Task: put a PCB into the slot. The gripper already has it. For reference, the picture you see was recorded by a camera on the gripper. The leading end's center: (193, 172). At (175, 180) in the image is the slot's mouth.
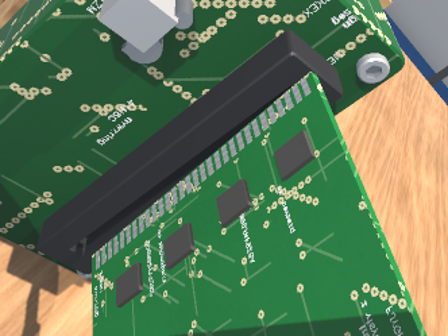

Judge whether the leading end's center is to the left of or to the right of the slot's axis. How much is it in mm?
Right, 3 mm
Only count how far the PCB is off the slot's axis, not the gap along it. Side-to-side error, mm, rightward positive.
3 mm
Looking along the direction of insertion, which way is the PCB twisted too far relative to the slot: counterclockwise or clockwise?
counterclockwise
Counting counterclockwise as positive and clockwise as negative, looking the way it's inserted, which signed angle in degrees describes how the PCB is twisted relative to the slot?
2.2°
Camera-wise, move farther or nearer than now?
Farther
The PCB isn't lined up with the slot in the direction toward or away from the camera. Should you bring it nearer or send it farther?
Farther
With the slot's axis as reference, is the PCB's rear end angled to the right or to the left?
Right
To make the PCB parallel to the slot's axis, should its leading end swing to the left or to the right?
Right
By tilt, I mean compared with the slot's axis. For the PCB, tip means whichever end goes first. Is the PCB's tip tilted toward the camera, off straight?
Yes.
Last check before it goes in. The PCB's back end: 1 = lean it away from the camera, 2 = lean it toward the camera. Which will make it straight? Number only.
2
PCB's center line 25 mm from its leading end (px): (215, 303)
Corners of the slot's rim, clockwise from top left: (69, 249), (290, 85), (304, 96), (83, 256)
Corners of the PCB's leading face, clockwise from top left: (95, 252), (305, 74), (311, 77), (101, 254)
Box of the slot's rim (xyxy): [69, 85, 304, 256]
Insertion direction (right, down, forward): [-0.03, -0.55, 0.83]
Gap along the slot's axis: 3 mm
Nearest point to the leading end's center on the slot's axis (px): (175, 194)
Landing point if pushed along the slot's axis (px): (194, 159)
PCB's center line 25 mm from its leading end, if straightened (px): (190, 299)
